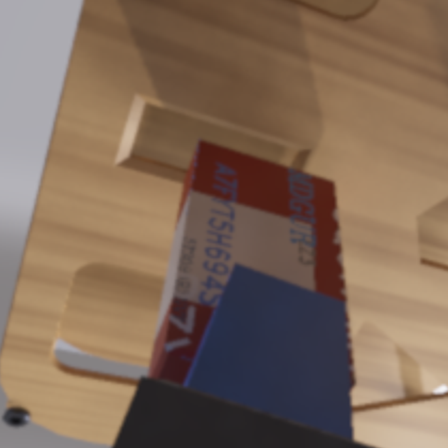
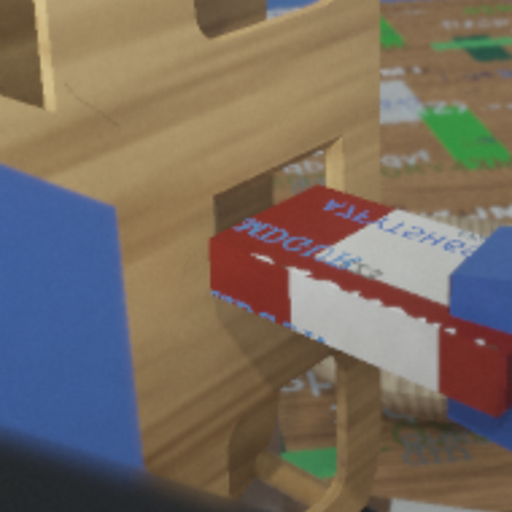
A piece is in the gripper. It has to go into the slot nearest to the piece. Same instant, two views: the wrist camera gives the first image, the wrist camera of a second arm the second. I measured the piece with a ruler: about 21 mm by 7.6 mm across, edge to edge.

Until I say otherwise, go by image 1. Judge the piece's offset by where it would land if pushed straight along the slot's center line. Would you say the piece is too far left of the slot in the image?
No
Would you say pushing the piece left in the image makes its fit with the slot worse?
No
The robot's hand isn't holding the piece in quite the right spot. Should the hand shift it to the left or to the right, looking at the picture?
It should shift it to the left.
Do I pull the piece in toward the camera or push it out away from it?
Pull it in toward the camera, 1.3 mm.
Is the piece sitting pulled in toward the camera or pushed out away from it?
Pushed out away from the camera, 1.3 mm.
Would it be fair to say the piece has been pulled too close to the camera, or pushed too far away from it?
pushed
